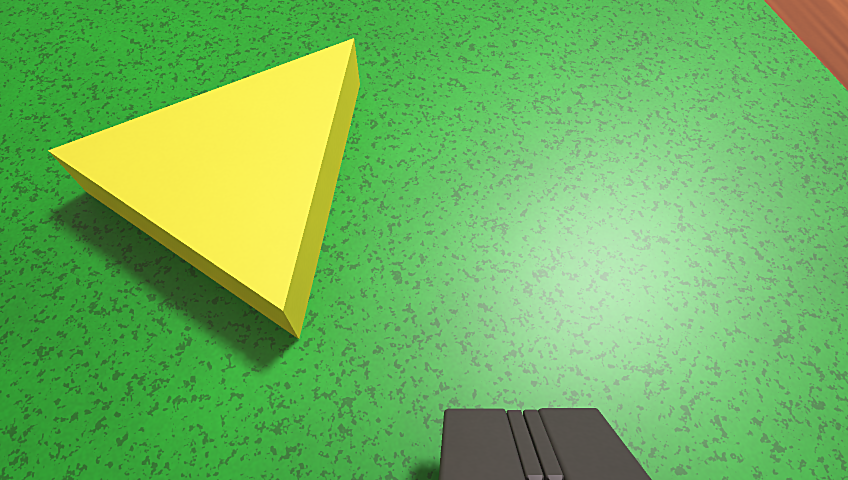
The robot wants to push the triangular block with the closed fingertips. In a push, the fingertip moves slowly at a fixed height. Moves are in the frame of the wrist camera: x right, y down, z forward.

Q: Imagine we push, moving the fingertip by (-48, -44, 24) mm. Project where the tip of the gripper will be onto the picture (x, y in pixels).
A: (263, 198)

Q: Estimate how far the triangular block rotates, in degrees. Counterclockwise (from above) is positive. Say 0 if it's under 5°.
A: -26

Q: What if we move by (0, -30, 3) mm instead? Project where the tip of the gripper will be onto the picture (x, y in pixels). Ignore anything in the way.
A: (516, 273)
